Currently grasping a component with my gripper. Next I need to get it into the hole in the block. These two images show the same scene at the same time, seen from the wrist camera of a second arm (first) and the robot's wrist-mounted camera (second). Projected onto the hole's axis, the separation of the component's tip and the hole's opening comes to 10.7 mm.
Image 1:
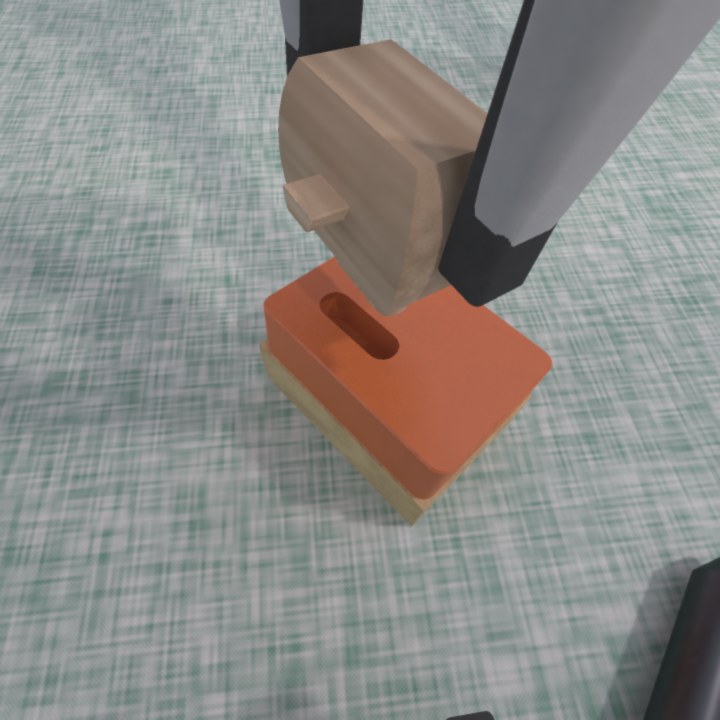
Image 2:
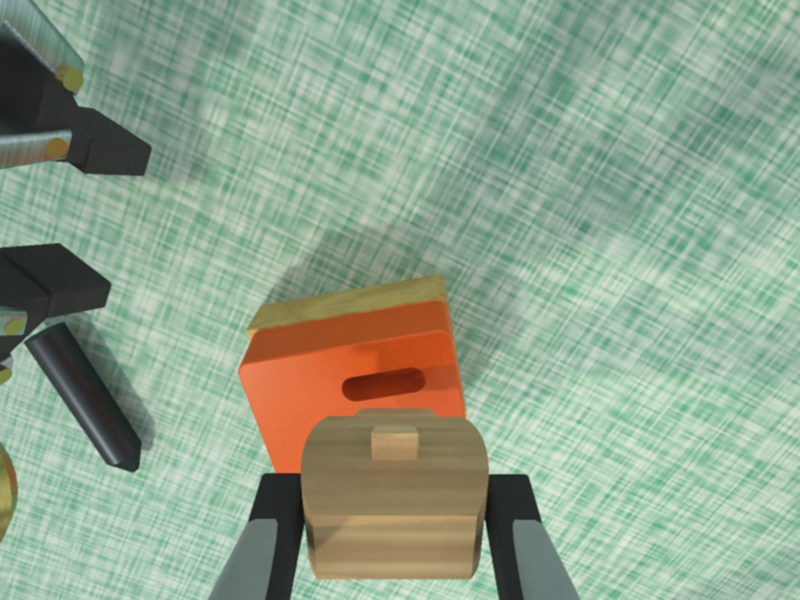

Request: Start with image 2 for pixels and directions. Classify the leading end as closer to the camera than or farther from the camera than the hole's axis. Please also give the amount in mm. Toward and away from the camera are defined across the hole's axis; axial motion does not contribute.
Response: 4.4 mm farther

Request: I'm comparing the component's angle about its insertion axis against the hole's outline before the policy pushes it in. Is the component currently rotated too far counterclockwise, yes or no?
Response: No.

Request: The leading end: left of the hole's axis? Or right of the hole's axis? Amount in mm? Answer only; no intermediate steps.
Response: 3.6 mm right

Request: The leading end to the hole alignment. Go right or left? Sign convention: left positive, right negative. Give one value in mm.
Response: 3.6

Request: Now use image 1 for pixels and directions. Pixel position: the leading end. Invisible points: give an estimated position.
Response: (369, 280)

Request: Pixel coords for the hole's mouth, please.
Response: (358, 324)

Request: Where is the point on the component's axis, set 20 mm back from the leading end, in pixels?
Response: (381, 214)

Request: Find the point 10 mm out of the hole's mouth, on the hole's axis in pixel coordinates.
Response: (362, 298)

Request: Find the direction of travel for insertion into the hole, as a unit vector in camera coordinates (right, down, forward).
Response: [-0.08, 0.54, 0.83]

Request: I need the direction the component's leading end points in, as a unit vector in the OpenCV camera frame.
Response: [-0.09, 0.54, 0.83]

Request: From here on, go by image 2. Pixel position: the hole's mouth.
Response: (383, 384)

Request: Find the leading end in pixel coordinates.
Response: (395, 419)

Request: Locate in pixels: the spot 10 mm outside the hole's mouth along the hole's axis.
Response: (382, 405)

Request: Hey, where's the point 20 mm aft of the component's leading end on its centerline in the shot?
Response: (394, 469)

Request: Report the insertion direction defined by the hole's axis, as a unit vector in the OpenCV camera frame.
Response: [-0.01, -0.44, 0.90]

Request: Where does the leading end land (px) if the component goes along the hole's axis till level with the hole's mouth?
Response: (395, 397)

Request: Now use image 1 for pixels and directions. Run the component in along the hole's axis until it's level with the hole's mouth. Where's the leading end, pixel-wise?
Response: (365, 308)
